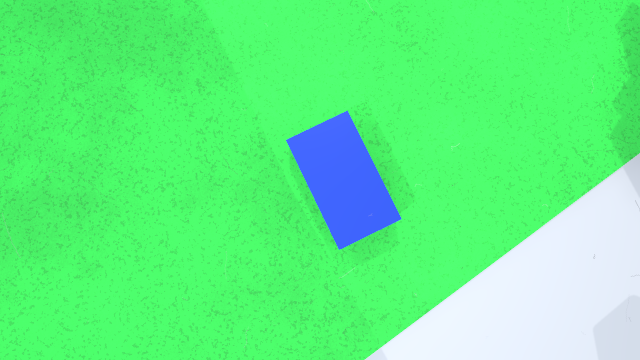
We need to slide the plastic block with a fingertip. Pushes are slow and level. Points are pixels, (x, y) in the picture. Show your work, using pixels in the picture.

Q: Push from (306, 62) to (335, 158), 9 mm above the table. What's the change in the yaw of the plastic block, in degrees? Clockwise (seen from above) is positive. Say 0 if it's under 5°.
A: Center of mass: (342, 180)
The line of the push goes through the center of mass.
That leaves almost no lever to turn it.
Answer: 0
